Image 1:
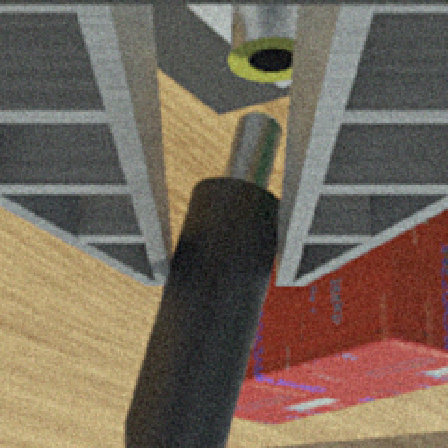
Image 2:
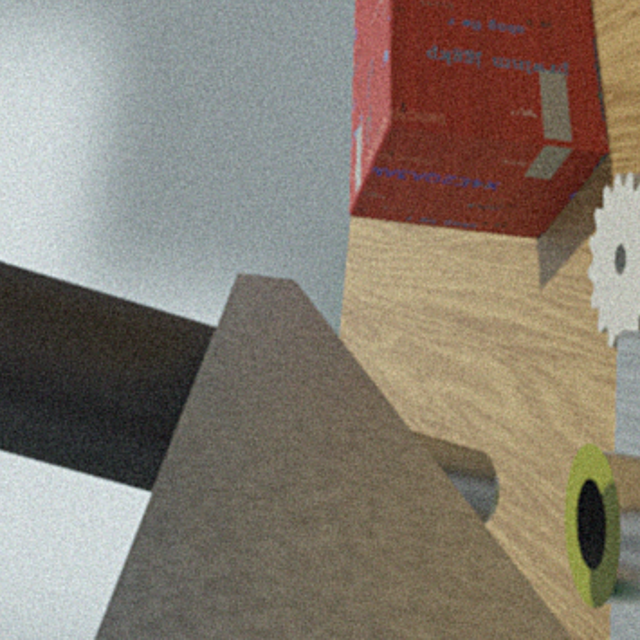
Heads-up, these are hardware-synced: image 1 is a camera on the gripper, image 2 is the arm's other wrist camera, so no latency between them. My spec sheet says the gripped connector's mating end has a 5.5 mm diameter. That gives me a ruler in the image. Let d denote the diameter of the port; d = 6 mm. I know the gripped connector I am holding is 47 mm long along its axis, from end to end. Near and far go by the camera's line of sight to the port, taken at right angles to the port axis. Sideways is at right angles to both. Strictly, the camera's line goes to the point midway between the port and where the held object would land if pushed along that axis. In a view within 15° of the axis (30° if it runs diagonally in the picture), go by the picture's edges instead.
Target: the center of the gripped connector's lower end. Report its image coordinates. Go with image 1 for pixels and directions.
(262, 120)
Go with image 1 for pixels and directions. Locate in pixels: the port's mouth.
(272, 60)
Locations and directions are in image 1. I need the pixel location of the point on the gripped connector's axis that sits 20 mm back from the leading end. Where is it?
(220, 272)
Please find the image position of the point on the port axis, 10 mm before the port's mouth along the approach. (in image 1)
(273, 137)
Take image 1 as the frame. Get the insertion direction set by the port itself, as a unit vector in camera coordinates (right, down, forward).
[0.00, -0.97, 0.25]
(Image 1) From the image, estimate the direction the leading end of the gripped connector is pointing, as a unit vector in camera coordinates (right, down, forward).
[0.25, -0.92, 0.31]
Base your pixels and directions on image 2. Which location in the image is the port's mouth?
(591, 523)
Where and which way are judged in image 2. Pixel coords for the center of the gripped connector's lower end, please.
(485, 495)
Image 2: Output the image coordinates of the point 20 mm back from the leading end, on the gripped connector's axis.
(221, 418)
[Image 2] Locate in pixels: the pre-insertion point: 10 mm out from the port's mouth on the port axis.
(451, 507)
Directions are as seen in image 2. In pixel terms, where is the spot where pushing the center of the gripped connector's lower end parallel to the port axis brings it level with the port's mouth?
(595, 507)
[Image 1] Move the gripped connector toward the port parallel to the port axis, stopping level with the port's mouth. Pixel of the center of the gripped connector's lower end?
(261, 60)
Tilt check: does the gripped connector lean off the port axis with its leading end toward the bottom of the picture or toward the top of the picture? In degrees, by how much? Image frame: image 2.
Down, 8°
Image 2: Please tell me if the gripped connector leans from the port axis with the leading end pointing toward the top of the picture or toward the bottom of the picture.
Down
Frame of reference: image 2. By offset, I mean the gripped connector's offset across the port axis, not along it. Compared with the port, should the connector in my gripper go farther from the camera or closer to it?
It should go farther from the camera.
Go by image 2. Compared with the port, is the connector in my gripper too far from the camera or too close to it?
It's too close to the camera.
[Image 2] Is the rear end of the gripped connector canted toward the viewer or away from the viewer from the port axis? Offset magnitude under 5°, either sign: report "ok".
Toward
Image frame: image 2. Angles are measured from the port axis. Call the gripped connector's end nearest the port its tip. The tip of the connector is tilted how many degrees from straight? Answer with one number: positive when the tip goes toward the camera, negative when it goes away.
-13°
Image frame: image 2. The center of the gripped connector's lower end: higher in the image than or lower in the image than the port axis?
Higher
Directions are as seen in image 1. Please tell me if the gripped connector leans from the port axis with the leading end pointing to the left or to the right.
Right
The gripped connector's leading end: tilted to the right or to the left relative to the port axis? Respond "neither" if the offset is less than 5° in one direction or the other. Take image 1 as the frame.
Right
